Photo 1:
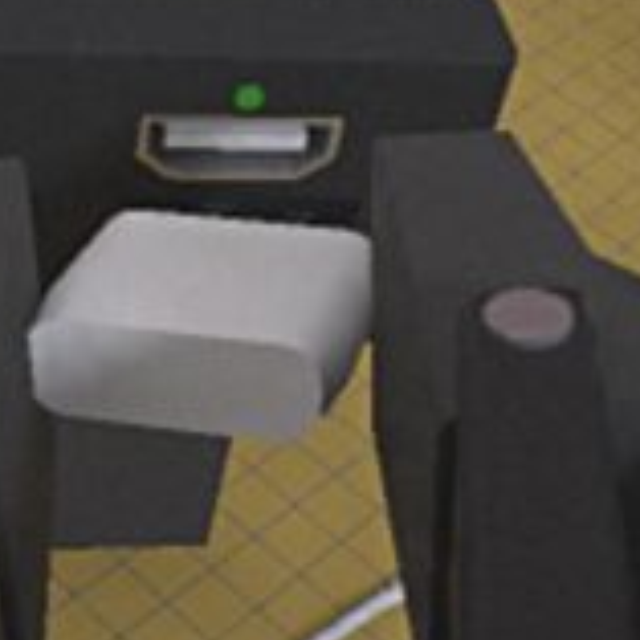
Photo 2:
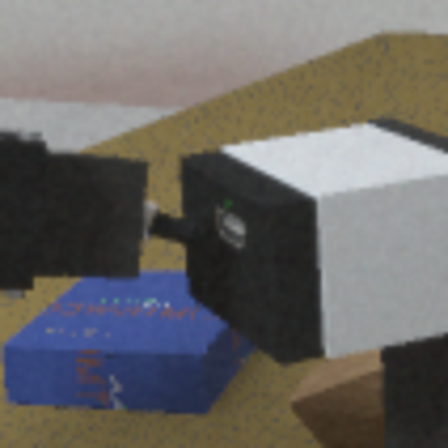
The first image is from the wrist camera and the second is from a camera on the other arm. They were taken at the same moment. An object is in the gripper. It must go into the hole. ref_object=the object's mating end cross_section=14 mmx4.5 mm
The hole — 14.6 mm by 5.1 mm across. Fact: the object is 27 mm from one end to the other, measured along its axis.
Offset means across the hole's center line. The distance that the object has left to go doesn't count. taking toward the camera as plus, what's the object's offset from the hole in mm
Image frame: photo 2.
+1.2 mm
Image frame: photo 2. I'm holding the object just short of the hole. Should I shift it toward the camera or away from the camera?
I should shift it away from the camera.
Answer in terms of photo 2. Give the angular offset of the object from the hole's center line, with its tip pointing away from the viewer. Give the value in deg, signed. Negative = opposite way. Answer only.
-21
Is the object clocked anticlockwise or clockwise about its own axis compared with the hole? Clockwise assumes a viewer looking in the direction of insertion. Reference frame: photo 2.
anticlockwise
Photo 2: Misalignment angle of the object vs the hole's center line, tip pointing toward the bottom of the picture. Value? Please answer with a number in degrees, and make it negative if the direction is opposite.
25
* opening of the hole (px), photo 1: [238, 148]
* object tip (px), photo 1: [271, 220]
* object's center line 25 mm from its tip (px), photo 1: [180, 364]
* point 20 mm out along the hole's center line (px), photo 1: [282, 336]
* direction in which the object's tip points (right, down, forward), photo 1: [0.22, -0.32, 0.92]
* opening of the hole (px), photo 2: [230, 228]
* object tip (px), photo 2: [194, 234]
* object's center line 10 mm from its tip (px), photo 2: [148, 221]
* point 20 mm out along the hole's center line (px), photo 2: [141, 244]
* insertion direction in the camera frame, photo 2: [0.92, -0.12, 0.38]
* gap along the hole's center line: 8.6 mm
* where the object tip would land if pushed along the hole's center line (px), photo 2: [232, 227]
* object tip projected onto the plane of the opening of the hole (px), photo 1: [252, 144]
